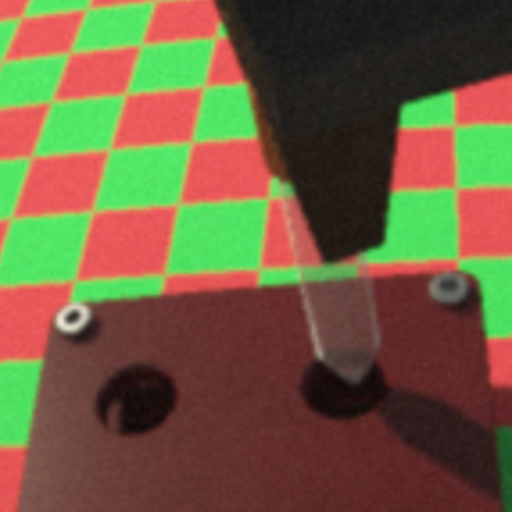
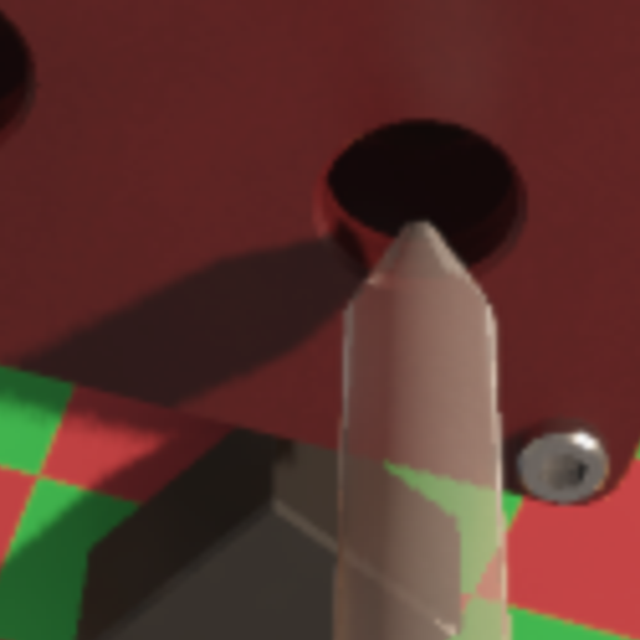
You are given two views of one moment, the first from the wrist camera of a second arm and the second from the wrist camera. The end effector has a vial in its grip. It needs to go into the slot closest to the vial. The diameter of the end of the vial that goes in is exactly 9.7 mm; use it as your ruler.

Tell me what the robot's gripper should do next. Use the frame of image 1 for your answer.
Shift the vial 1.7 mm left. Then slide it straight in.
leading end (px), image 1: [354, 376]
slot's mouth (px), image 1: [345, 383]
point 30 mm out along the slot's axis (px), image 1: [318, 259]
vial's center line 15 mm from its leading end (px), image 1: [342, 318]
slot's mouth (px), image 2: [419, 207]
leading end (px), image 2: [418, 236]
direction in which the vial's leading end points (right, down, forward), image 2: [0.00, -0.45, 0.89]
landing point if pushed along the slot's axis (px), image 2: [418, 227]
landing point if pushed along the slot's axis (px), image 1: [355, 380]
